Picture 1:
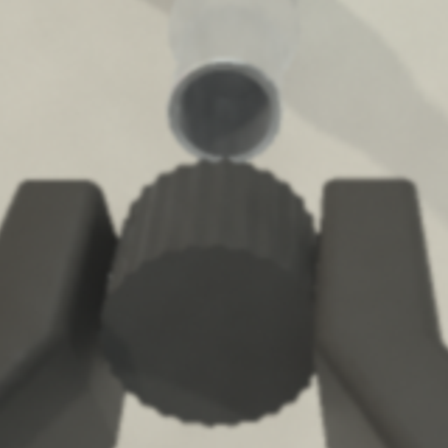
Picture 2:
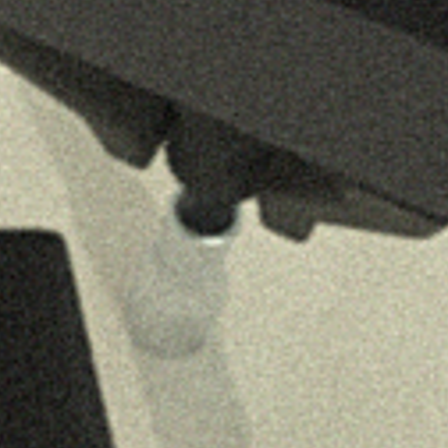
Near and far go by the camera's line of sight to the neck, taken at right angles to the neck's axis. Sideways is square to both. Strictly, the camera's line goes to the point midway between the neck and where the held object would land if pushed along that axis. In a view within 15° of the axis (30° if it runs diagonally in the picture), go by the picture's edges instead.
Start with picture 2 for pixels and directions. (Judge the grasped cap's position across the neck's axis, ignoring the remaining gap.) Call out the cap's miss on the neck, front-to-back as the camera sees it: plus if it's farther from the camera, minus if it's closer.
-3.3 mm

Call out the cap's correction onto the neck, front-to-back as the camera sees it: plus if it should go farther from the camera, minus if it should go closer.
+3.3 mm

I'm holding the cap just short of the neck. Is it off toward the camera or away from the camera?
It's off toward the camera.
